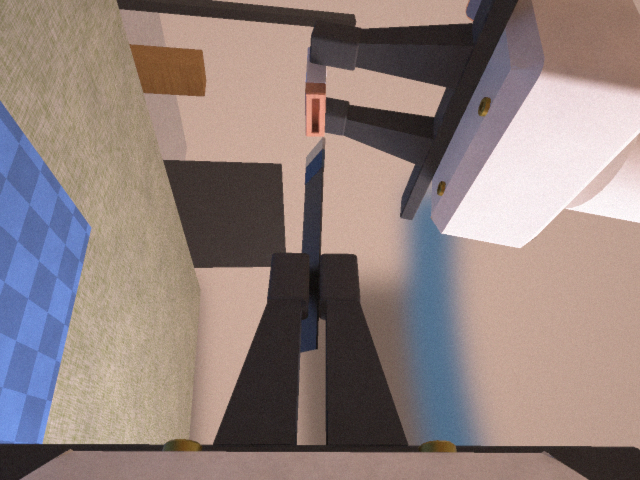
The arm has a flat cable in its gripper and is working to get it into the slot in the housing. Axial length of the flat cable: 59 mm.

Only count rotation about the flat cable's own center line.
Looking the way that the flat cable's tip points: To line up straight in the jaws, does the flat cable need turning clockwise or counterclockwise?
Counterclockwise
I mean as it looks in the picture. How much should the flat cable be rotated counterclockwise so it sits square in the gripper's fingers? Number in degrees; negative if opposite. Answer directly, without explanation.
25
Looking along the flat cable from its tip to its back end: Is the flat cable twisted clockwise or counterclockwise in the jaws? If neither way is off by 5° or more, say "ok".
Counterclockwise
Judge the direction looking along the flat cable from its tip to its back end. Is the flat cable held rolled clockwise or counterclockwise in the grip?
Counterclockwise
